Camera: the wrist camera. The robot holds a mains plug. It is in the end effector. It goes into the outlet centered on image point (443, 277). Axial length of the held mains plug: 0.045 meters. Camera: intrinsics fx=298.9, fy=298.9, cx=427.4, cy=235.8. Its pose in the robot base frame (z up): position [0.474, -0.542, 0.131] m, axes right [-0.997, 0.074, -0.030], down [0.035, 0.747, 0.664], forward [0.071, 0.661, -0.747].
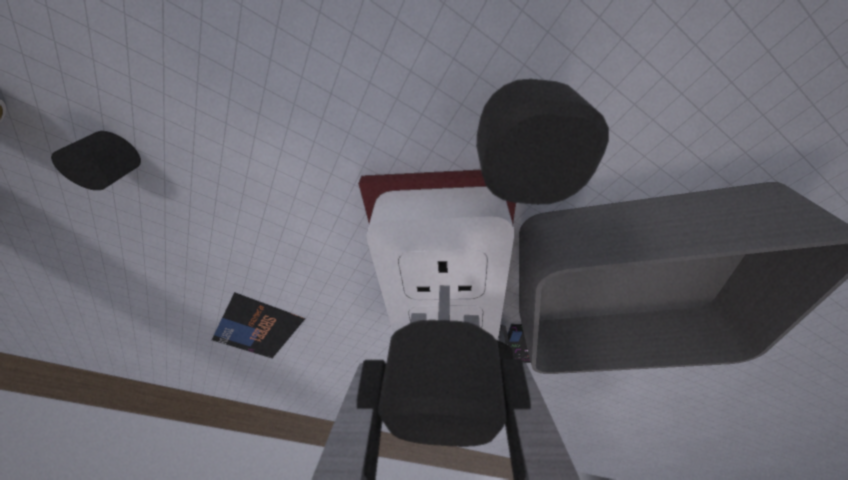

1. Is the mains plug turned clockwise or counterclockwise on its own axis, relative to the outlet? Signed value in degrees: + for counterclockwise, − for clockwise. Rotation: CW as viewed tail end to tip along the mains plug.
-2
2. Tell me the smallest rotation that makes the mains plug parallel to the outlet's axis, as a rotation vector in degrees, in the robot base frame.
[0, -2, 0]
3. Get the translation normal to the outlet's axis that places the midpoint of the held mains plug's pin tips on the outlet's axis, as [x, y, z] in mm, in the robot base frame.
[1.0, 16.8, 0.0]
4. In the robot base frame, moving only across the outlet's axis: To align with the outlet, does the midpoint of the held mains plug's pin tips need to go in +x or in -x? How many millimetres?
+x, 1 mm
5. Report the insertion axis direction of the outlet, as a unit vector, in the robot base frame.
[0.00, 0.00, -1.00]
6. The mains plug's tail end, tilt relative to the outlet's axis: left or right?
left
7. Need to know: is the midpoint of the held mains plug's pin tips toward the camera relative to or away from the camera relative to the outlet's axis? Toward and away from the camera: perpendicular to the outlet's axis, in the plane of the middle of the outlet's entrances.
toward
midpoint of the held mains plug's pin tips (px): [444, 302]
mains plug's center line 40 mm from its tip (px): [441, 412]
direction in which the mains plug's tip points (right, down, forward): [0.07, -0.67, 0.74]
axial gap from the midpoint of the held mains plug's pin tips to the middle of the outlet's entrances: 28 mm
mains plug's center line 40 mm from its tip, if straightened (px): [446, 412]
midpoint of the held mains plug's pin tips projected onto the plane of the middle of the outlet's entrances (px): [444, 253]
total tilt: 2 deg
